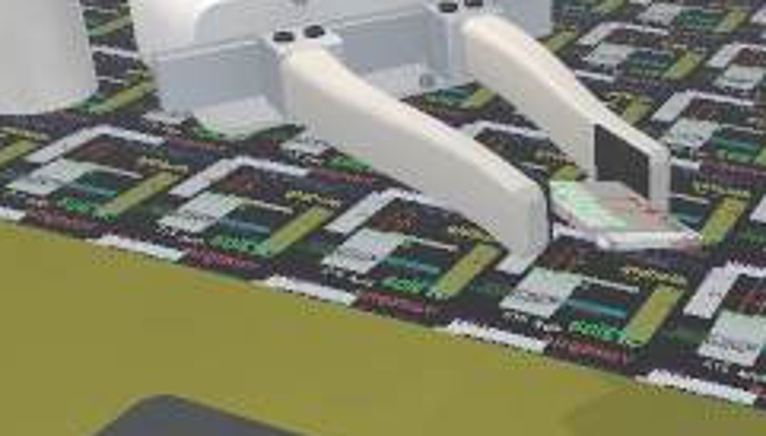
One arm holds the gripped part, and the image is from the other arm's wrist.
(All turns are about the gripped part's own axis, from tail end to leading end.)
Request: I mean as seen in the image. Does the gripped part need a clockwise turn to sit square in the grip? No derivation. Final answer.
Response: No
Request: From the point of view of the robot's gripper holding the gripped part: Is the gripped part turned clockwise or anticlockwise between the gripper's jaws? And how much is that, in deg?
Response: Anticlockwise, 16°
